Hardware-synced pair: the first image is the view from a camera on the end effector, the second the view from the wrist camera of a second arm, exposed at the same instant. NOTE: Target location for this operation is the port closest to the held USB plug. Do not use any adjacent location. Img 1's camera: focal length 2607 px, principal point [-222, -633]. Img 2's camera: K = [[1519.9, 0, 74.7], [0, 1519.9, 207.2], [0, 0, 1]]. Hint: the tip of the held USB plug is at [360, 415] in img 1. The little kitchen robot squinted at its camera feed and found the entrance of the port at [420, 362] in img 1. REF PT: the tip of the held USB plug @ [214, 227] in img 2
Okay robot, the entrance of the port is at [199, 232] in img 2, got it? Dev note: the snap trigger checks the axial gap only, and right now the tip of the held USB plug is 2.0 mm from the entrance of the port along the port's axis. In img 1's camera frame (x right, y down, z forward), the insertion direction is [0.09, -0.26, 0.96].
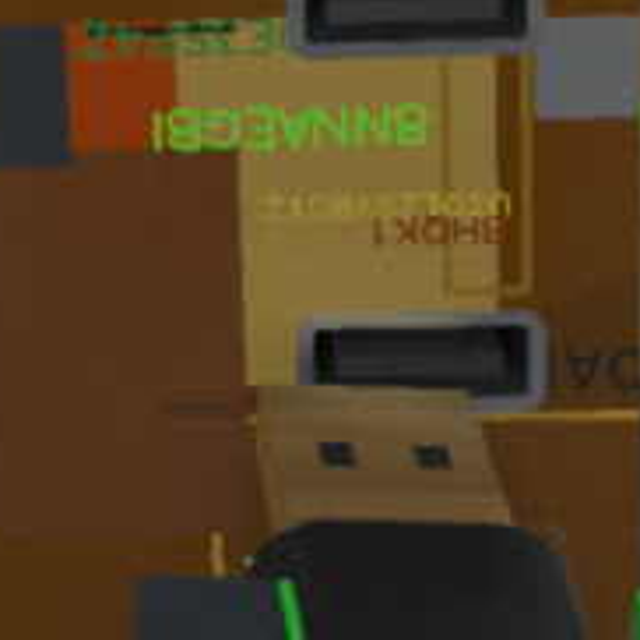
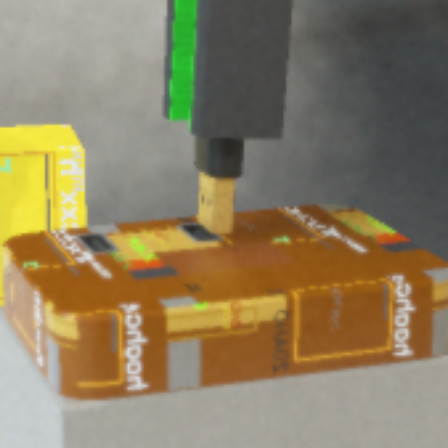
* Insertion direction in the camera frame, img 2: [0.02, 0.96, 0.27]
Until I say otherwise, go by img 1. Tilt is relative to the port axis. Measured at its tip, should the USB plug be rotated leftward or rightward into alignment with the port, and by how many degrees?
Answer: Rightward, 3°
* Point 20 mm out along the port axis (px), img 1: [480, 610]
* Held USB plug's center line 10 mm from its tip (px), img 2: [217, 181]
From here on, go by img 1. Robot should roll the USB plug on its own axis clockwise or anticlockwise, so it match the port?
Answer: anticlockwise
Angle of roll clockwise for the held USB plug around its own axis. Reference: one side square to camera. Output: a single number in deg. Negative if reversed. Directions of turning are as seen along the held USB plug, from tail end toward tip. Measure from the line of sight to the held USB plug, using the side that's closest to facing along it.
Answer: 18
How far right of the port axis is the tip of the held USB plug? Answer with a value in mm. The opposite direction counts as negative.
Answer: -4
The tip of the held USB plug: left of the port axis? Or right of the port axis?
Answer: Left
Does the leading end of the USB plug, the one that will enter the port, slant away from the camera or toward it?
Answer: toward
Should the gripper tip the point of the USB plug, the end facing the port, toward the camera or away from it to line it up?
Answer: Away from it
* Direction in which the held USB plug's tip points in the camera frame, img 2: [-0.03, 0.98, 0.20]
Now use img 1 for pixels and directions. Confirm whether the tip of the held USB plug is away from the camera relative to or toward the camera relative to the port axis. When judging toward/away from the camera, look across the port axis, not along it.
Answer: Away
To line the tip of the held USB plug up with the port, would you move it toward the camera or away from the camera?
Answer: Toward
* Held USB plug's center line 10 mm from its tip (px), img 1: [396, 547]
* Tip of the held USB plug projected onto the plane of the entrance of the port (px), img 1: [356, 393]
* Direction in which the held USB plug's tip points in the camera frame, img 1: [0.02, -0.33, 0.94]
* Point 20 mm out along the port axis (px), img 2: [199, 142]
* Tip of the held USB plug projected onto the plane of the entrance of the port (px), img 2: [214, 236]
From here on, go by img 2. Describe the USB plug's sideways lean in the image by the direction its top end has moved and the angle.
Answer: Right, 3°
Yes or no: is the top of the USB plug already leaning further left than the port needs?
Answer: no
